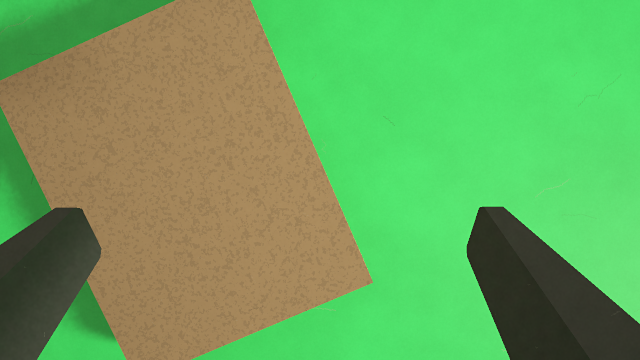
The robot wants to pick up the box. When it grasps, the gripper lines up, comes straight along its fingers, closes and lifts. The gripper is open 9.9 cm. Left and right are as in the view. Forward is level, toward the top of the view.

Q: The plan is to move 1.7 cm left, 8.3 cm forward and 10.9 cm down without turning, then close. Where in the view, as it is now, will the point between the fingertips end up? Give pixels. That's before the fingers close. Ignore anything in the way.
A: [271, 38]

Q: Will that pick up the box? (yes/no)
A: no
